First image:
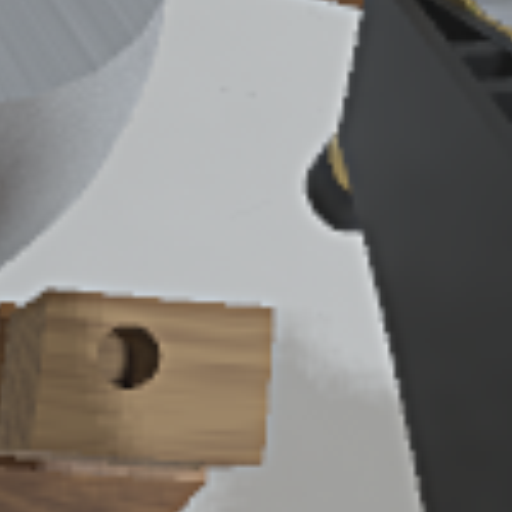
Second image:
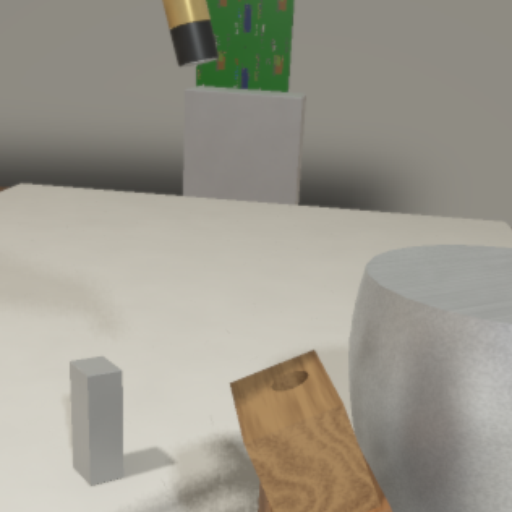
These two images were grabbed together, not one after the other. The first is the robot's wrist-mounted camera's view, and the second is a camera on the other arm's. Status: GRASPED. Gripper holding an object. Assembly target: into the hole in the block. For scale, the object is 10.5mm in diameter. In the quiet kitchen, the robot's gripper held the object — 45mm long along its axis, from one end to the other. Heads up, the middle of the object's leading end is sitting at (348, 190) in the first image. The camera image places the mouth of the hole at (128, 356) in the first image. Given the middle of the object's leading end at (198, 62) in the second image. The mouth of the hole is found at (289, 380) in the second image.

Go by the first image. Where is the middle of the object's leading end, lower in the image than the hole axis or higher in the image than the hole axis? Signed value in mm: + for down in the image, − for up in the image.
-8
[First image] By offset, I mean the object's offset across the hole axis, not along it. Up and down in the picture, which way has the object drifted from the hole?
Up
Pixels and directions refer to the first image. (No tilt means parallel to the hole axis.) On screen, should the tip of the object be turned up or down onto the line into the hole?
up
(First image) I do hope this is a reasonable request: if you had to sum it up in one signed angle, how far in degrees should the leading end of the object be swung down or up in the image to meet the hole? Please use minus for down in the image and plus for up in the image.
+10°
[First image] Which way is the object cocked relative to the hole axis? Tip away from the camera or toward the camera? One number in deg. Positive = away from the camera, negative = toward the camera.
1
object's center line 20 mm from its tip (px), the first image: (414, 110)
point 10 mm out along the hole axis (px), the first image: (145, 350)
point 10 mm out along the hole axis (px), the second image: (278, 351)
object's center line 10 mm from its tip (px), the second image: (188, 20)
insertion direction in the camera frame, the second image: [0.34, 0.84, 0.42]
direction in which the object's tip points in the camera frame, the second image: [0.22, 0.92, 0.32]
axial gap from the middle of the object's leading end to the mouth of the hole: 90 mm
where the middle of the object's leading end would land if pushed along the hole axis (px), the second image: (314, 368)
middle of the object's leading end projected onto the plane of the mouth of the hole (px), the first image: (123, 311)
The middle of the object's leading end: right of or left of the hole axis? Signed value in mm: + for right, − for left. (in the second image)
8
